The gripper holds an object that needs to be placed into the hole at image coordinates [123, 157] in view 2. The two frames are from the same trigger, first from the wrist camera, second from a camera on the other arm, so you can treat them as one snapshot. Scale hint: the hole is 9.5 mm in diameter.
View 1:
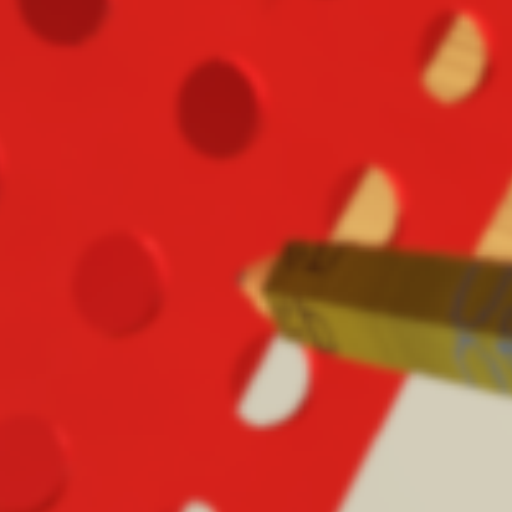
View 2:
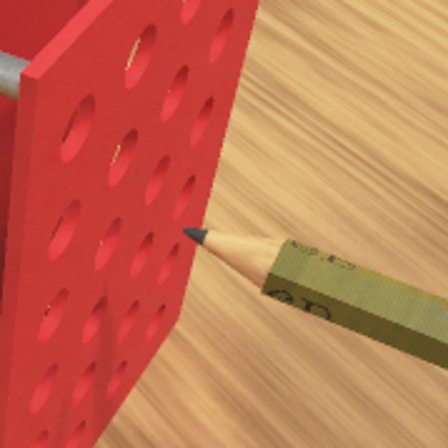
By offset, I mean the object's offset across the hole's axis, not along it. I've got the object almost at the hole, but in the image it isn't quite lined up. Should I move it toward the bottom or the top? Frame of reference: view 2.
top

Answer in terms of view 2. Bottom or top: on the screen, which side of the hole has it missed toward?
bottom

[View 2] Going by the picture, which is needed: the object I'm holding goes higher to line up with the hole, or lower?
higher

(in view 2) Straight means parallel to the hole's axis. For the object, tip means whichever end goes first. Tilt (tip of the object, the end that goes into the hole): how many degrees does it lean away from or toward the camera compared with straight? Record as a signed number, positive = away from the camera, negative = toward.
-3°

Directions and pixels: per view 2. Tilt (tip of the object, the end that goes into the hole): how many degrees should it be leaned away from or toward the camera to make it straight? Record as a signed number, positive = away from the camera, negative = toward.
3°
